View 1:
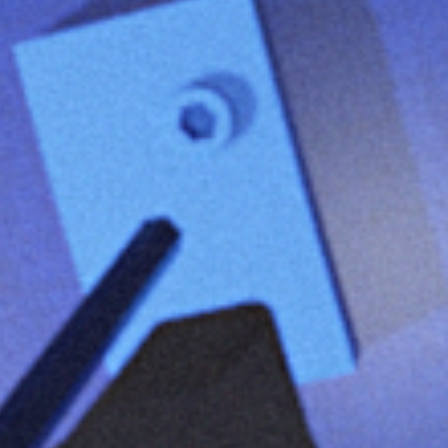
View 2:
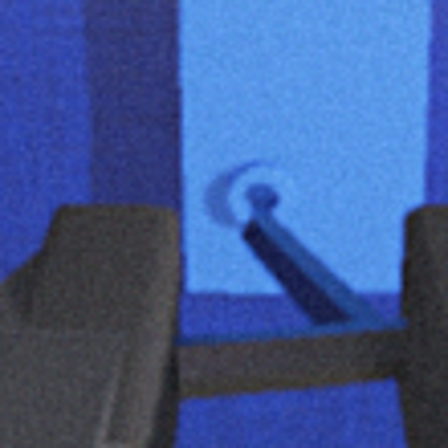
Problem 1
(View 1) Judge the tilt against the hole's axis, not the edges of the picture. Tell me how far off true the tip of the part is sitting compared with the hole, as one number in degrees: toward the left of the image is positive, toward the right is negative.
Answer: -8°

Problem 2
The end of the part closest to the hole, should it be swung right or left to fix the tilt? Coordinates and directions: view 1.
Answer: It should be swung left.

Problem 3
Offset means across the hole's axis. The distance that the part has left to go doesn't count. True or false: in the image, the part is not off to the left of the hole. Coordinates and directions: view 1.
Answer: True

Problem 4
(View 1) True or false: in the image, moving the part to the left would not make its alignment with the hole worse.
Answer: True

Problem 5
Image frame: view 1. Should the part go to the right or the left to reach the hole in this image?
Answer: The left

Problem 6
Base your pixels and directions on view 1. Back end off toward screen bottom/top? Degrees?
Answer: Toward screen bottom, 15°

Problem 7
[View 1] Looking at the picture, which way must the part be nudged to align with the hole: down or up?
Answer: Up

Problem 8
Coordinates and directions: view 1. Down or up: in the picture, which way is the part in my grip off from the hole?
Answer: down
